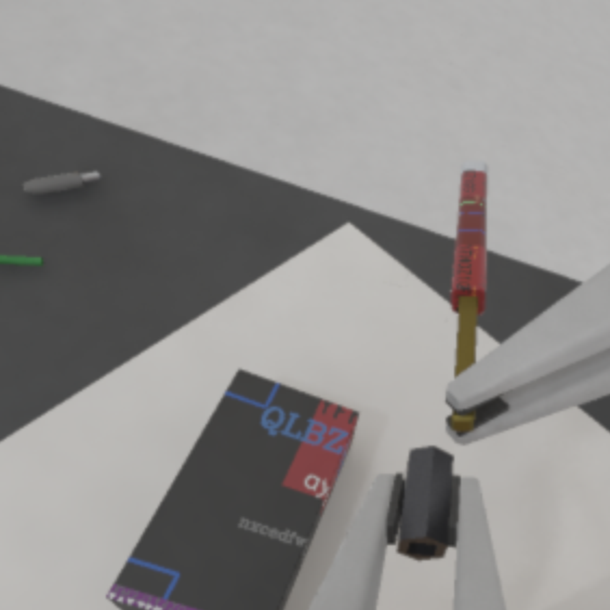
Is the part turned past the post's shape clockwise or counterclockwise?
clockwise

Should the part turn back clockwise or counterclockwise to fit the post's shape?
counterclockwise

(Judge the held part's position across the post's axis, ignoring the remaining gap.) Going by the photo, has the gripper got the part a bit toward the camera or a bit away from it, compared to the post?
A bit away from the camera, 2 mm.

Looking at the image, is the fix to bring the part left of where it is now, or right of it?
The fix is to bring it right.

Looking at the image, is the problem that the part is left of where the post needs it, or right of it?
It's left of it.

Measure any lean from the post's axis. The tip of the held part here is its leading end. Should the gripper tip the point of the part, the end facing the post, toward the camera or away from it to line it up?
Away from it
